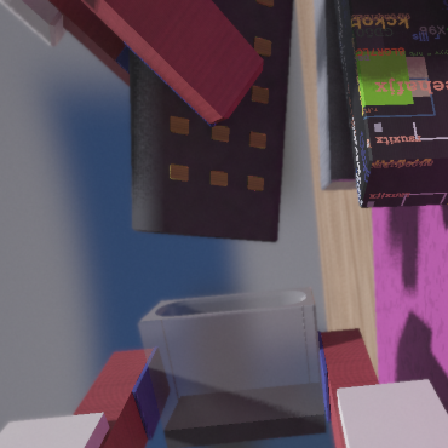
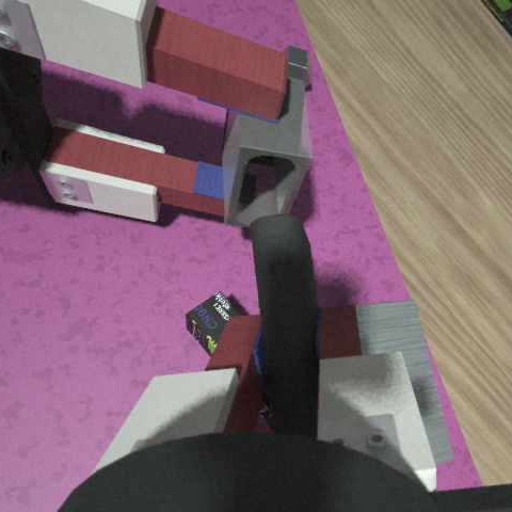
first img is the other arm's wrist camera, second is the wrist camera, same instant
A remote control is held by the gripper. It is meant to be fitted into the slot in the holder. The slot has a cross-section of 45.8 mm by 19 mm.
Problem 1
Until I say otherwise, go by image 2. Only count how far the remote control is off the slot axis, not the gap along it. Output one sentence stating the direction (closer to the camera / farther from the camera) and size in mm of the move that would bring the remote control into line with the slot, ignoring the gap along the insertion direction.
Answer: Move it 3.4 mm farther from the camera.
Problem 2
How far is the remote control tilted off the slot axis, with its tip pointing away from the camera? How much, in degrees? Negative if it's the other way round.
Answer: -11.2
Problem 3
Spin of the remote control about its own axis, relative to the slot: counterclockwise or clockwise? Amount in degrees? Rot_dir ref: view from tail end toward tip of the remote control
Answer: Counterclockwise, 23.8 degrees
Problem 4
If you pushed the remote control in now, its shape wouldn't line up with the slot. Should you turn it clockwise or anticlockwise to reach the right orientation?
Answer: Turn it clockwise.
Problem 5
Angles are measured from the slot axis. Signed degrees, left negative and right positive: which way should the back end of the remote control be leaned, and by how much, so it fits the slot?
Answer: -2.3°
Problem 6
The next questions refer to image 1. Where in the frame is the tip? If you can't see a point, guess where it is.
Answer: (208, 236)
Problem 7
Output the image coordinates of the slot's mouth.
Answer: (231, 302)
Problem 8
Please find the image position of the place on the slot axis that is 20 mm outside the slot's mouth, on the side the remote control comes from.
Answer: (222, 239)
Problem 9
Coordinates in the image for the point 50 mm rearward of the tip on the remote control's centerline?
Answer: (213, 58)
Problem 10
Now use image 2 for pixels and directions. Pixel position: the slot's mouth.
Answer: (264, 195)
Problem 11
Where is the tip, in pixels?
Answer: (283, 234)
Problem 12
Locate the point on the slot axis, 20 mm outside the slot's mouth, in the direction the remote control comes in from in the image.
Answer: (267, 238)
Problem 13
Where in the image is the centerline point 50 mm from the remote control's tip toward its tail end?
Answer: (298, 360)
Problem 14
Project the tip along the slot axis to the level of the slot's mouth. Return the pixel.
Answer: (279, 190)
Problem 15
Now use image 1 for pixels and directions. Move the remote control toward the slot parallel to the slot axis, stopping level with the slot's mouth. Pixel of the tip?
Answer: (219, 300)
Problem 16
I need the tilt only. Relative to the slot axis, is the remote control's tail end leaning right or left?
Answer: Right
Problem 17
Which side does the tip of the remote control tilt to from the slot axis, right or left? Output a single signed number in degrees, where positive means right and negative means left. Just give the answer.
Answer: -10.9
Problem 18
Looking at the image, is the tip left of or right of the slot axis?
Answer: Left
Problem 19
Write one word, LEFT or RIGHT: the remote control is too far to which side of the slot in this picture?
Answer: LEFT
